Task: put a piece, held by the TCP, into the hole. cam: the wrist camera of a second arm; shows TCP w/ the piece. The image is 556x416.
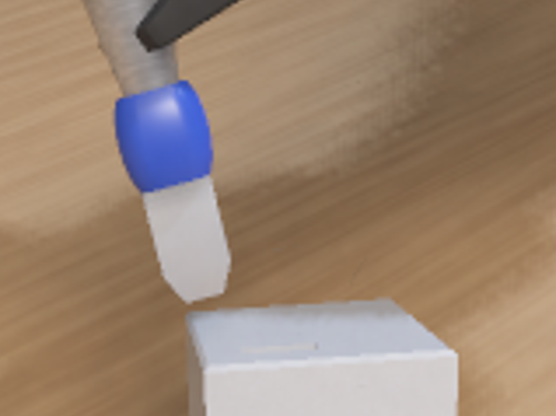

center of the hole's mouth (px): [280, 348]
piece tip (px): [204, 297]
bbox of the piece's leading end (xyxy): [186, 291, 223, 302]
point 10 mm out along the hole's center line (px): [278, 279]
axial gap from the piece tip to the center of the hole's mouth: 8.1 mm
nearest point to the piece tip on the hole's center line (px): [278, 292]
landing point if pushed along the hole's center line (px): [207, 352]
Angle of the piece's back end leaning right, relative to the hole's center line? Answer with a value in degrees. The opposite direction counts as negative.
-12
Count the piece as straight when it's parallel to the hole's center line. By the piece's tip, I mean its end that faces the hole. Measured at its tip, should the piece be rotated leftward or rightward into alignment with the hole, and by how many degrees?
Leftward, 12°
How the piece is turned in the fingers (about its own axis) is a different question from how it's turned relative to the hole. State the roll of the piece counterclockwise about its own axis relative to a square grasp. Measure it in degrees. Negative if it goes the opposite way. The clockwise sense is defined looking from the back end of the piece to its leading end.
-23
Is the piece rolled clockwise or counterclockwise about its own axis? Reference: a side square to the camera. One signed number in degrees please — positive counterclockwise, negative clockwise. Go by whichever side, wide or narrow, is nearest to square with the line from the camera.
-1
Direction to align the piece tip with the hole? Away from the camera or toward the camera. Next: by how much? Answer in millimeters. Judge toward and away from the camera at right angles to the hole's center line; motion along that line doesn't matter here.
Can't tell exactly from this view: probably between 9.0 mm toward and 2.0 mm away. I'd look again from closer, or from another side.
